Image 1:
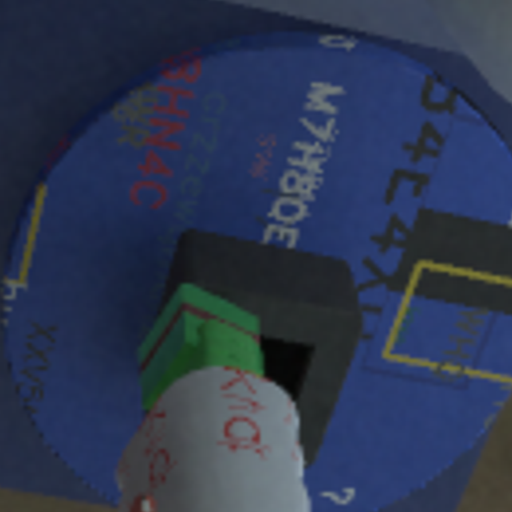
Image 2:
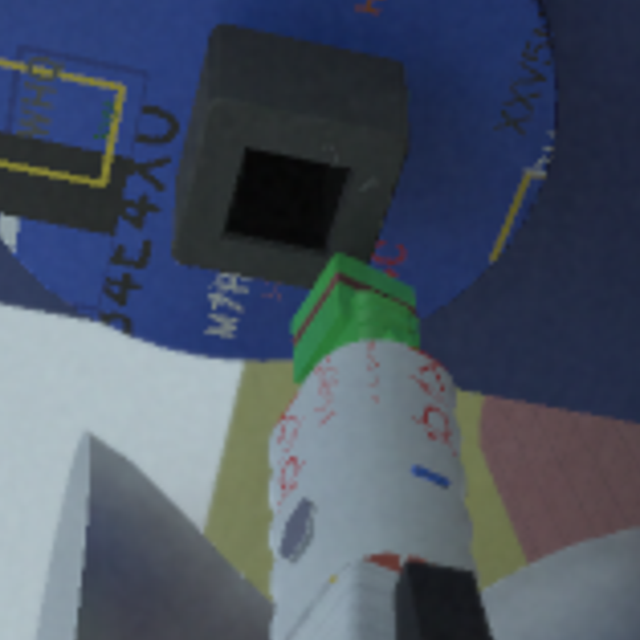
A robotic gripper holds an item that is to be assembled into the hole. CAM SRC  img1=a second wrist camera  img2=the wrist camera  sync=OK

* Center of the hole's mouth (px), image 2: (287, 204)
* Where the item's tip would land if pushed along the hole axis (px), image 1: (195, 307)
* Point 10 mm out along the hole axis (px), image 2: (286, 268)
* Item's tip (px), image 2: (350, 280)

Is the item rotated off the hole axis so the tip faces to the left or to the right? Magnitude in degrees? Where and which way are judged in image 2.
Left, 1.4°

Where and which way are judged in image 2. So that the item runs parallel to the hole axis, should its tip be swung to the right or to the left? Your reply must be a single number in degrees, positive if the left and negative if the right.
-1.4
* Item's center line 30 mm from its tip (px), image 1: (209, 486)
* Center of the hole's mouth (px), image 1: (253, 380)
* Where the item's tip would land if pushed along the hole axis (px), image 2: (350, 277)
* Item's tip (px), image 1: (196, 309)
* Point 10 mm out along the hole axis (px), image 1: (261, 428)

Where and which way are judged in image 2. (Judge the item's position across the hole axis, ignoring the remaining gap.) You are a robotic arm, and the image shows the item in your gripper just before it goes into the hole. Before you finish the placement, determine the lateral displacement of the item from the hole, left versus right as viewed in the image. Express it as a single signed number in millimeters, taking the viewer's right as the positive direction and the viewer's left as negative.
+6.4 mm

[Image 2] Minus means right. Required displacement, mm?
6.4 mm

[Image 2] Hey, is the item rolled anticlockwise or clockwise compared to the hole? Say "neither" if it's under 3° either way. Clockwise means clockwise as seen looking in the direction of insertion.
Clockwise

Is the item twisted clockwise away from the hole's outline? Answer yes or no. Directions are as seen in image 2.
Yes

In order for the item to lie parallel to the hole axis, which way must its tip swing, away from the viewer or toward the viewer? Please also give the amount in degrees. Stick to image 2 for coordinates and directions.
Toward, 5.3°

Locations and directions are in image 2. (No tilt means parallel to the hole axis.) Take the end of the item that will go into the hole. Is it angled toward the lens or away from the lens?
Away from the lens

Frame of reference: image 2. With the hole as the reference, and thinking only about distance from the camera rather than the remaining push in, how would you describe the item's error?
Further from the camera than the target

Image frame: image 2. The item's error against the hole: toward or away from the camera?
Away

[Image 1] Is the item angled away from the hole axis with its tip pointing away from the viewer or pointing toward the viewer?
Toward

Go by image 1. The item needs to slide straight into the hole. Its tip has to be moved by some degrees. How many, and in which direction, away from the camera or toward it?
5.0 degrees, away from the camera.
